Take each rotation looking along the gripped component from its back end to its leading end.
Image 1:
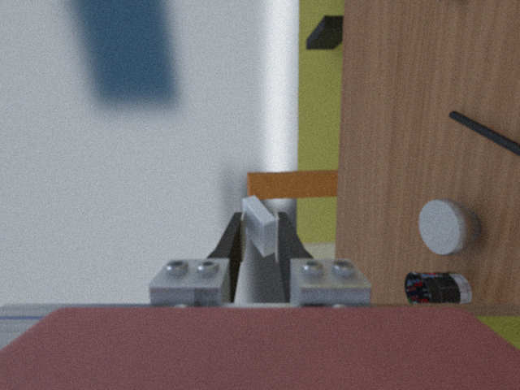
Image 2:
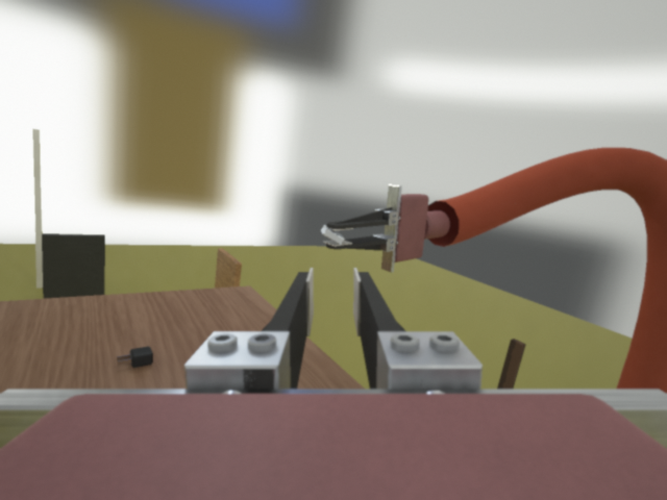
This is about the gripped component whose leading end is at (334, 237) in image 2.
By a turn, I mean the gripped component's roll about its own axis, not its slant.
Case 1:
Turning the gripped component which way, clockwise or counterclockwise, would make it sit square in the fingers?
Clockwise
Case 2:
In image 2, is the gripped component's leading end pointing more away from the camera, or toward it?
Toward
